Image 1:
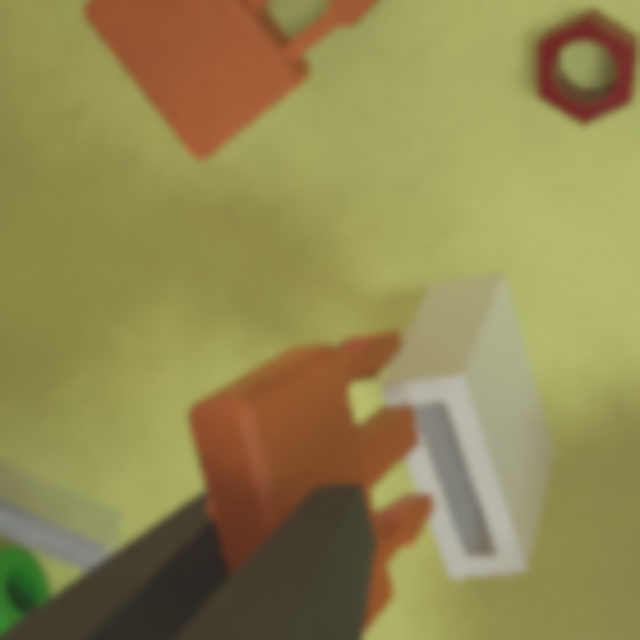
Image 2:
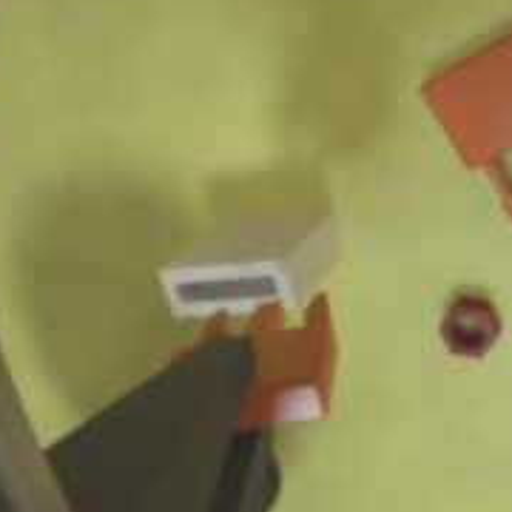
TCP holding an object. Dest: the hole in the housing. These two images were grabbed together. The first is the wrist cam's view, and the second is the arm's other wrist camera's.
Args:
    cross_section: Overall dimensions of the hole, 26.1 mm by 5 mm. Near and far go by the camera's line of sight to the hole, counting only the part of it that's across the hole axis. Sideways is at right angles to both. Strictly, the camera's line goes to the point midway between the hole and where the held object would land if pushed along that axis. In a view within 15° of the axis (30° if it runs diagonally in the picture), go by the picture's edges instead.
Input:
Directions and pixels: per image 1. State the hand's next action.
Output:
Swing the object's rear end 11° to the right and 12° further from the camera, pivoting on its tip. Move the object 9 mm to the right and 14 mm further from the camera. Then guide it straight in.
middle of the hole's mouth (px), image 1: [456, 483]
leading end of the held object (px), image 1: [402, 423]
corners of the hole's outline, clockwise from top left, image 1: [410, 404], [446, 399], [499, 555], [465, 558]
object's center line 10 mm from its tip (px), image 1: [370, 450]
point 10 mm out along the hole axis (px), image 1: [440, 530]
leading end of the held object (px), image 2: [272, 310]
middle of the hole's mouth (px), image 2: [225, 289]
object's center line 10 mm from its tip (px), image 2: [263, 331]
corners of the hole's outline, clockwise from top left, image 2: [174, 283], [273, 275], [280, 296], [180, 303]
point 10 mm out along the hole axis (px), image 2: [202, 311]
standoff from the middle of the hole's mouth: 11 mm
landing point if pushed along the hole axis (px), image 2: [293, 286]
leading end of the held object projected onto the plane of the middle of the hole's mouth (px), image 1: [422, 376]

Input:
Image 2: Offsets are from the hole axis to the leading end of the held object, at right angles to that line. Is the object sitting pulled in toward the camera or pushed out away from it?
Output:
Pulled in toward the camera, 14 mm.

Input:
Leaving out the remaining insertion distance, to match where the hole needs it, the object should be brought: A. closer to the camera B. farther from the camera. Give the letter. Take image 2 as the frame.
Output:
B
